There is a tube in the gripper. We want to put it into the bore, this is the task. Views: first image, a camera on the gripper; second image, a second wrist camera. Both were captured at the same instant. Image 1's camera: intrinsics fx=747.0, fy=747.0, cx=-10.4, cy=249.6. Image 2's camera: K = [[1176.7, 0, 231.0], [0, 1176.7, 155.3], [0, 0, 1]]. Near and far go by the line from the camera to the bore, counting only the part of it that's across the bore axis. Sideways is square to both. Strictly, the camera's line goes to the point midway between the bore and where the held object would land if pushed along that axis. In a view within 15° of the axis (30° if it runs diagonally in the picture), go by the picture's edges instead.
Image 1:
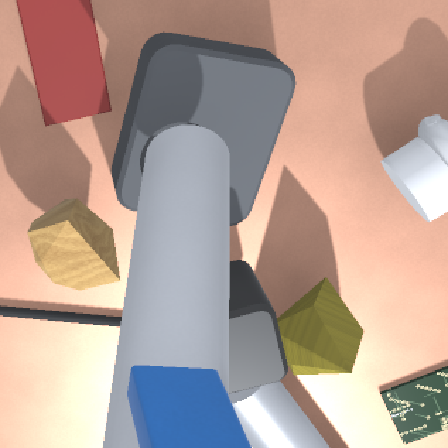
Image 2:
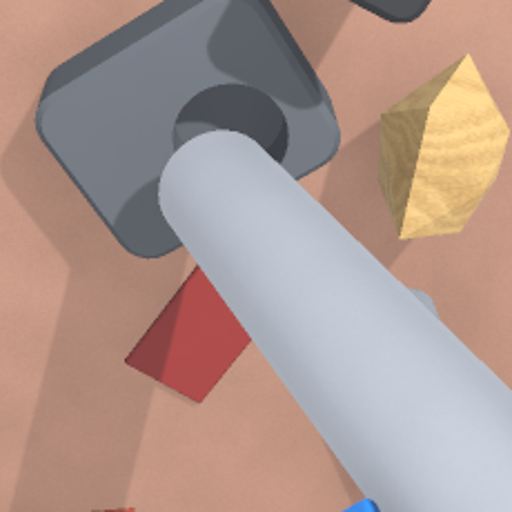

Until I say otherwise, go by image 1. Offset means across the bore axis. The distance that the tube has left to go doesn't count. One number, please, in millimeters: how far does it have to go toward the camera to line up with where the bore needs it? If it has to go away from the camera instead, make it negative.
-6 mm
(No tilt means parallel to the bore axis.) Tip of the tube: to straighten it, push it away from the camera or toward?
Away
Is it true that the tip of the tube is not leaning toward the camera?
No
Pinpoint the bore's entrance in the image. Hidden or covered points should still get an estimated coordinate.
(179, 159)
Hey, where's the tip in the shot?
(186, 159)
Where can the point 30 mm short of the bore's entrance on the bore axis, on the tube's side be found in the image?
(195, 192)
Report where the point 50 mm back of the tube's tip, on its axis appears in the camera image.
(179, 259)
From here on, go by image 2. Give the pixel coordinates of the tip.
(216, 186)
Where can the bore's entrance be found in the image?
(230, 138)
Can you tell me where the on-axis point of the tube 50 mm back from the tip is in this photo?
(301, 286)
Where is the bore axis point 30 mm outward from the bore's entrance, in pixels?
(235, 192)
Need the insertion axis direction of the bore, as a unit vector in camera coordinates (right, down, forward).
[-0.03, -0.41, 0.91]
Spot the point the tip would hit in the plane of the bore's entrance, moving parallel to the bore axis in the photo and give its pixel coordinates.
(214, 156)
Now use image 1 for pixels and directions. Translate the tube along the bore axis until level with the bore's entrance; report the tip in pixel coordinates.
(178, 143)
